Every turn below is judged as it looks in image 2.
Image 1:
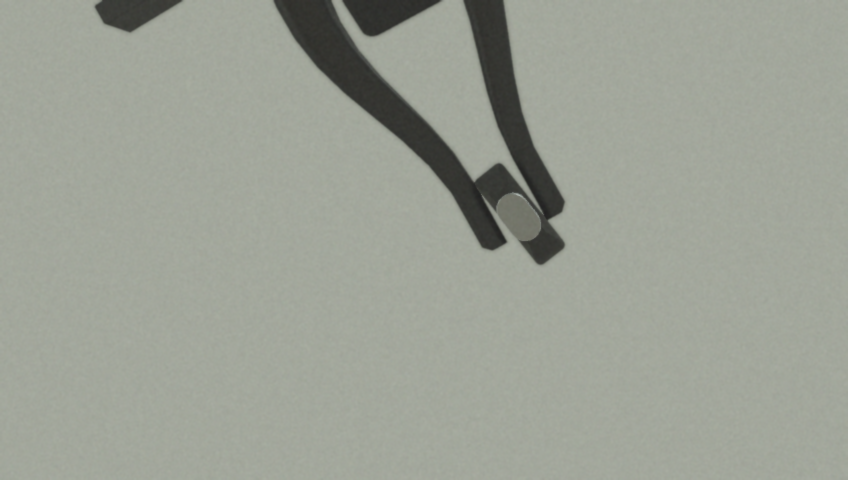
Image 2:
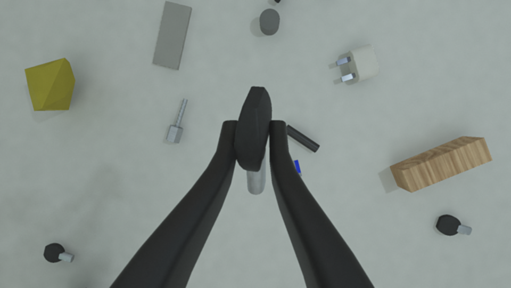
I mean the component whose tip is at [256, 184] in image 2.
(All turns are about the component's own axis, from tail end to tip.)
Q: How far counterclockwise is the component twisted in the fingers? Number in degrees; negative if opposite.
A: -9.0

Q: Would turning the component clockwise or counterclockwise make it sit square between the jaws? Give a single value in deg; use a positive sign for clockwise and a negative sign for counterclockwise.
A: -9.0
